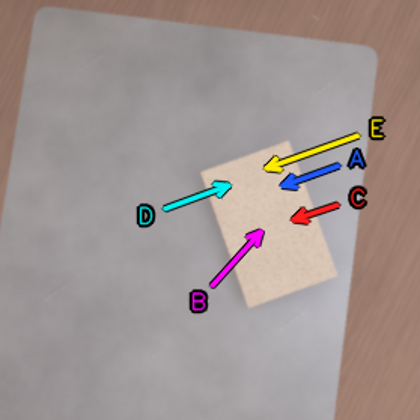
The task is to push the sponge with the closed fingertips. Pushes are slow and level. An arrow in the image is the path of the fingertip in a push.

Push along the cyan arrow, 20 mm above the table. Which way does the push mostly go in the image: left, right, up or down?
right

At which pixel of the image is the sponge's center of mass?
(270, 225)

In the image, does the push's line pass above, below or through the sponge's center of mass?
Above it

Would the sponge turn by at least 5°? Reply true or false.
true
